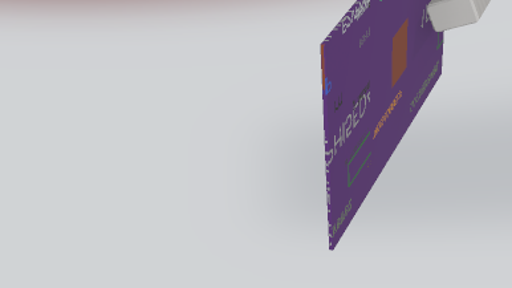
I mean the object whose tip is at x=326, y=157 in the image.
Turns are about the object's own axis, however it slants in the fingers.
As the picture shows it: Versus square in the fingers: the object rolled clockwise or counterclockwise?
clockwise

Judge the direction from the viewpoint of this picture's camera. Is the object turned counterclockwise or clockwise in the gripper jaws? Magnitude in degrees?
clockwise, 20°

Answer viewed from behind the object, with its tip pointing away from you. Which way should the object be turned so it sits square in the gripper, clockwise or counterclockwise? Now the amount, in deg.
clockwise, 20°

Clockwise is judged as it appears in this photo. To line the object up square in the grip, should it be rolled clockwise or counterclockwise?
counterclockwise
